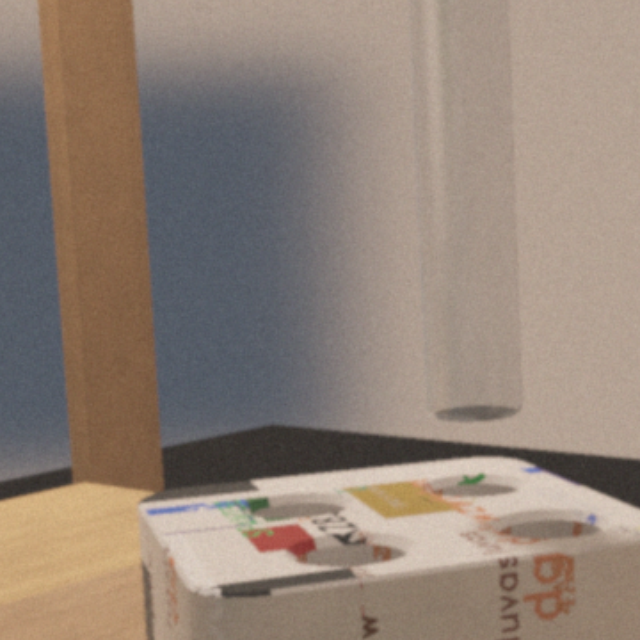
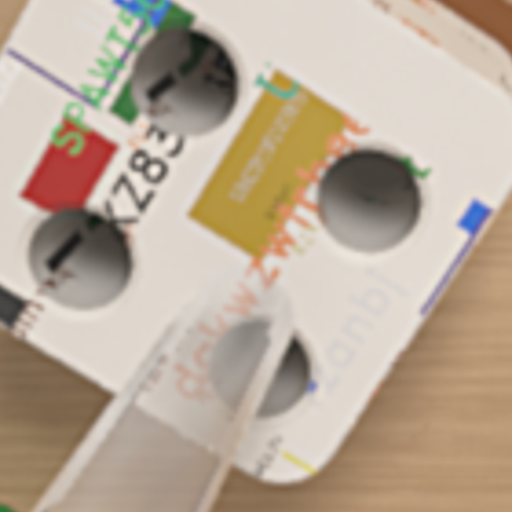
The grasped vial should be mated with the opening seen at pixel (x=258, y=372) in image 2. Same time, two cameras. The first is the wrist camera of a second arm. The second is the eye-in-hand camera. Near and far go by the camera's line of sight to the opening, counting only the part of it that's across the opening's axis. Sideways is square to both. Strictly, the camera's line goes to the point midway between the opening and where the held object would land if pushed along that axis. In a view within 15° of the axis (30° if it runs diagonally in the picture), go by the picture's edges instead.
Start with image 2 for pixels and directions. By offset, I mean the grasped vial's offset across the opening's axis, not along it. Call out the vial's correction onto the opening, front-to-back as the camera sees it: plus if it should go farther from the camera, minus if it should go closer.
+11.7 mm

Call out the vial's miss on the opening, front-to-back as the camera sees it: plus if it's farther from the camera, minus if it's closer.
-11.7 mm

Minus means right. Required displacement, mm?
-5.2 mm

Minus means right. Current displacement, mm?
5.2 mm

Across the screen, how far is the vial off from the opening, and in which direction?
5.2 mm to the left
